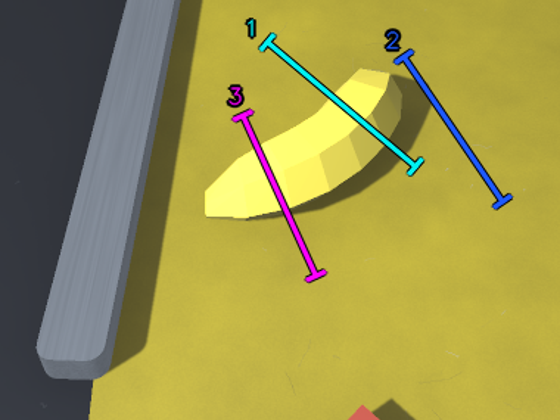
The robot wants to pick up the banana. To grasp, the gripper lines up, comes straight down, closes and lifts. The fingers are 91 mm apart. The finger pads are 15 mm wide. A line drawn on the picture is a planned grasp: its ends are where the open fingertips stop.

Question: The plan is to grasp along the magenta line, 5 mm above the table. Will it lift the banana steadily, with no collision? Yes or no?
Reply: Yes
